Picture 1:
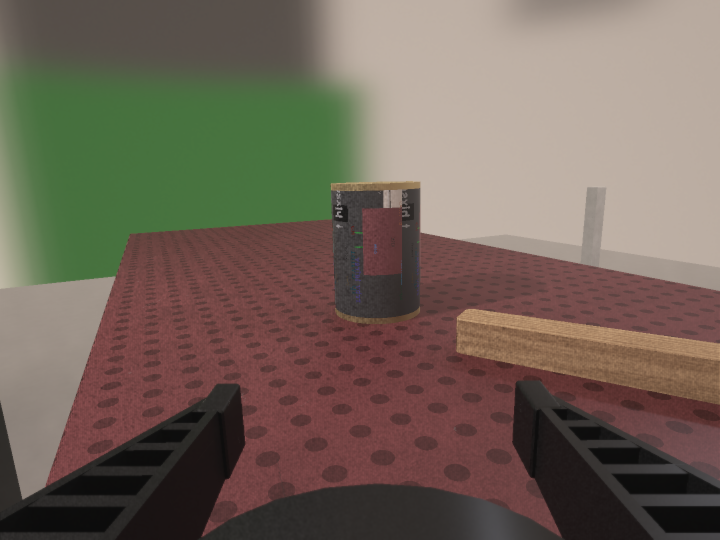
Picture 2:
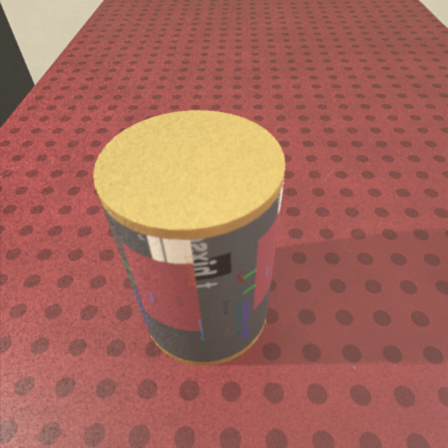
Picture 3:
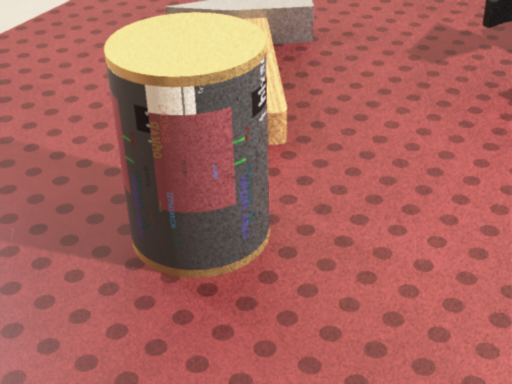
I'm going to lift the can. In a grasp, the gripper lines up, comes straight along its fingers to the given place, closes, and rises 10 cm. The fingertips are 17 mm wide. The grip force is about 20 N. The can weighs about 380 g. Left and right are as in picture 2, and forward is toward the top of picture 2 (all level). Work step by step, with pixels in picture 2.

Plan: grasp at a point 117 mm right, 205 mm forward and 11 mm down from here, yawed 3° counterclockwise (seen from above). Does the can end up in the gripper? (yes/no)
Open fingertips: (120, 268) and (250, 324)
Their height above the table: 41 mm
Way in: clear.
The fingers overlap it by 17 mm from their tips.
They meet a corner or a slope.
That's too steep for friction to hold.
Answer: no
